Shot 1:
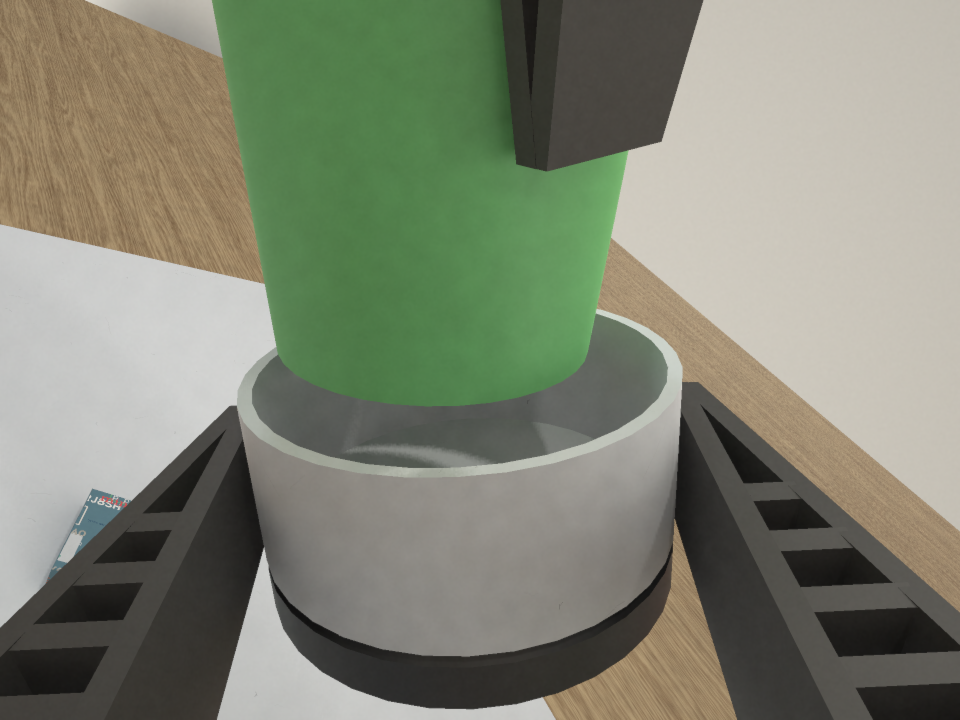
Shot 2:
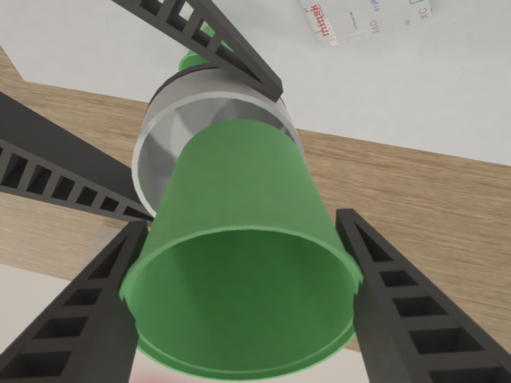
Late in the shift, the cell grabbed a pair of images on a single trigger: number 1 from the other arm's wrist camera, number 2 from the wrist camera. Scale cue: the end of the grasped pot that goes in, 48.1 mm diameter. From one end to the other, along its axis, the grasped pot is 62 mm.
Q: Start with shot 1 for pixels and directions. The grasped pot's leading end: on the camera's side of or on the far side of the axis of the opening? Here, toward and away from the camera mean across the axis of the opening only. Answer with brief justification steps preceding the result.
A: Shot 1: leading end at [434, 336], opening at [459, 363]
Shot 2: leading end at [240, 177], opening at [220, 175]
Let g be the gap along the axis, d the offset away from shot 1's camera, and s the offset to the right in shot 1
s ≈ -3.6 mm
In shot 1 it looks 4.5 mm out along the axis: 0.92 g + 0.39 d + 0.01 s = 4.5
In shot 2 it looks 7.4 mm across the axis (right is positive): 0.86 d - 0.51 s = 7.4
Solving: g = 2.2 mm, d = 6.5 mm
Answer: far side
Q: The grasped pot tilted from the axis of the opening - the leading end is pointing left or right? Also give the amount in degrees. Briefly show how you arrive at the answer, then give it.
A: Leading end at [434, 336]
30 mm back along its center line: [436, 140]
If it were straight, that would be at [418, 139]
The difference has a component of 17.7 px right
At about 7.06 px/mm, that's 17.7 / 7.06 = 2.5 mm
Its rear end leans asin(2.5 / 30) = 5° that way, so its leading end points left
Answer: left, 5 deg
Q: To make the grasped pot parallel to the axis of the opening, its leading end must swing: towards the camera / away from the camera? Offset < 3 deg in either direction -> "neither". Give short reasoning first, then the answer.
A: If it were straight, the grasped pot would be seen about 69° from end-on
It's seen about 68° from end-on
Its rear end leans 69 - 68 = 1° towards the camera, so its leading end points away from the camera
Answer: neither
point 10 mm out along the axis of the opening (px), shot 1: [455, 300]
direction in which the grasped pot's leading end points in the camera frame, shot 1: [-0.03, 0.92, 0.40]
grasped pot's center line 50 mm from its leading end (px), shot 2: [243, 281]
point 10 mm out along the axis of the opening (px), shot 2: [221, 189]
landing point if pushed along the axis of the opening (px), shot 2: [240, 174]
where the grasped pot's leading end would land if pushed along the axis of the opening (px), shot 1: [435, 349]
